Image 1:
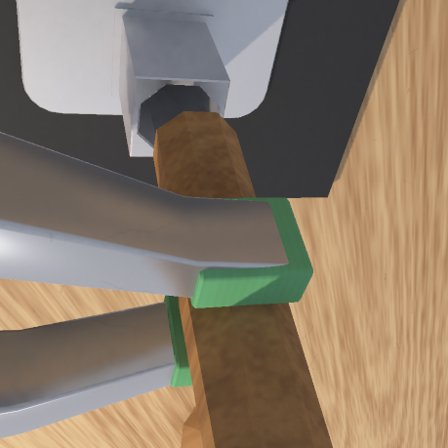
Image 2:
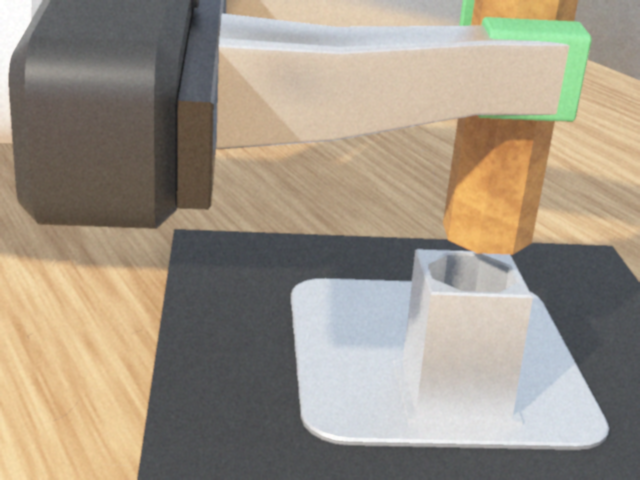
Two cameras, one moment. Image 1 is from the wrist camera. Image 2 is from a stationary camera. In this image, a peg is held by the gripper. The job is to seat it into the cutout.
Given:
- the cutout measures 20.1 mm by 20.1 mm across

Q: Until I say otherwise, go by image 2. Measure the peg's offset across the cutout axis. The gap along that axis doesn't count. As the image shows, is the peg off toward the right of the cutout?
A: Yes
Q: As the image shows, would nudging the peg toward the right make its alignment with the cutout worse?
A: Yes
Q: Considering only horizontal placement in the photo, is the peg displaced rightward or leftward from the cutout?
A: It's displaced rightward.
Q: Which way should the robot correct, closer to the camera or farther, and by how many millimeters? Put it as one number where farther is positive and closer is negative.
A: -0.7 mm
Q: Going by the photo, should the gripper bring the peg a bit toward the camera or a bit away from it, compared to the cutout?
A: A bit toward the camera, 0.7 mm.
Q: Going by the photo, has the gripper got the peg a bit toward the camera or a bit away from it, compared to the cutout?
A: A bit away from the camera, 0.7 mm.
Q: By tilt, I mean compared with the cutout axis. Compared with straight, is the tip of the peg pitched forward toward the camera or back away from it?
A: The tip is pitched back away from the camera.
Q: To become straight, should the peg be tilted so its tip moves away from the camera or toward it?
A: It should be tilted so its tip moves toward the camera.
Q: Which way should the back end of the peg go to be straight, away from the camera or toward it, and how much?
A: Away from the camera, 5 degrees.
